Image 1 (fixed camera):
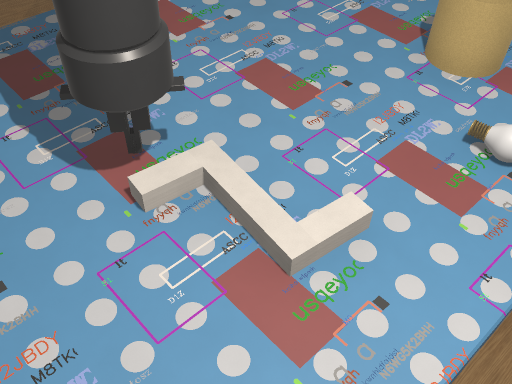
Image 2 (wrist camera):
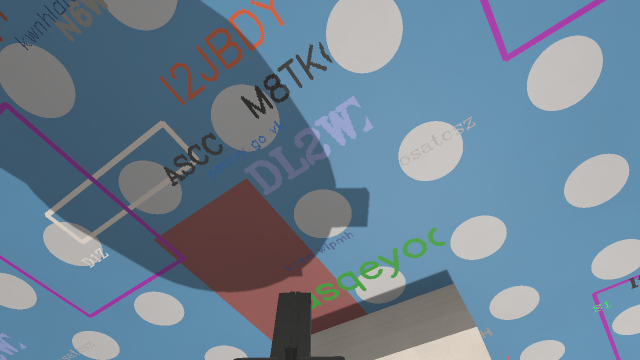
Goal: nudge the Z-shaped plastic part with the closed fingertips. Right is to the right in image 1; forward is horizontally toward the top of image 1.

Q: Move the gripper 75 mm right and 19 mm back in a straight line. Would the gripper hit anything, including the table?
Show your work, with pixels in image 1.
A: Path of the gripper's tip: (135, 150) to (214, 165)
Height above the table: 13 mm to 13 mm
After 39 mm, a finger hits the Z-shaped plastic part at (181, 153).
Answer: Yes
